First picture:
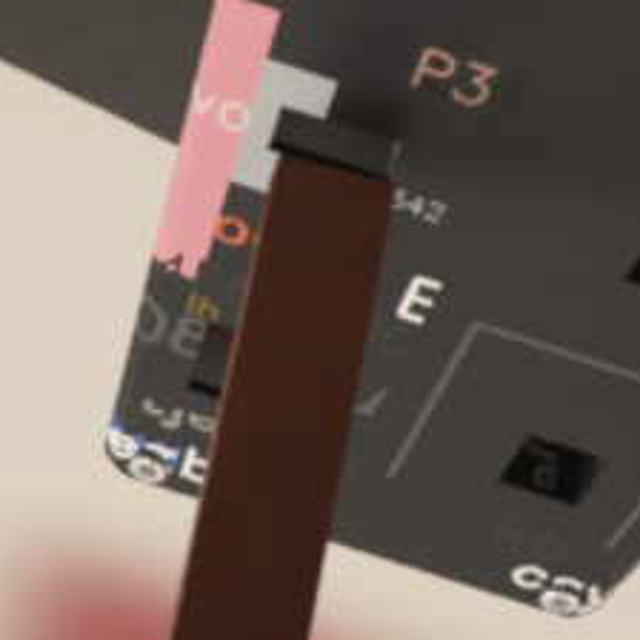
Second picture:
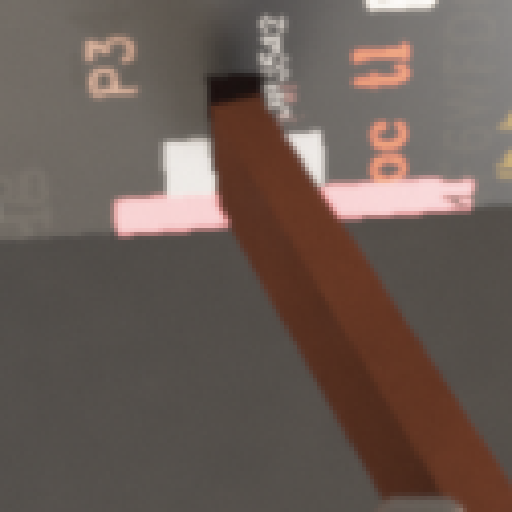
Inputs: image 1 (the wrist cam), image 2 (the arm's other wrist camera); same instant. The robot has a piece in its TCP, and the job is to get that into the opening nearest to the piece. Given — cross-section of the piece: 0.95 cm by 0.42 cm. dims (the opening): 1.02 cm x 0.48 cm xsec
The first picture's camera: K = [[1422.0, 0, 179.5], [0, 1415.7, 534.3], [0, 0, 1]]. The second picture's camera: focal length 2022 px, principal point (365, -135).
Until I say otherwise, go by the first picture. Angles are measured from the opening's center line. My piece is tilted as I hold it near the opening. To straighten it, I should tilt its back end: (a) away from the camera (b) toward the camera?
b
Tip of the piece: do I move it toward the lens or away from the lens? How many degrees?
Away from the lens, 16°
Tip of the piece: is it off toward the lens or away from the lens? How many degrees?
Toward the lens, 16°
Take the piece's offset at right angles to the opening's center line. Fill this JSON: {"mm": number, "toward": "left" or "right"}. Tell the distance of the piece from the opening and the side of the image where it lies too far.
{"mm": 0.6, "toward": "right"}
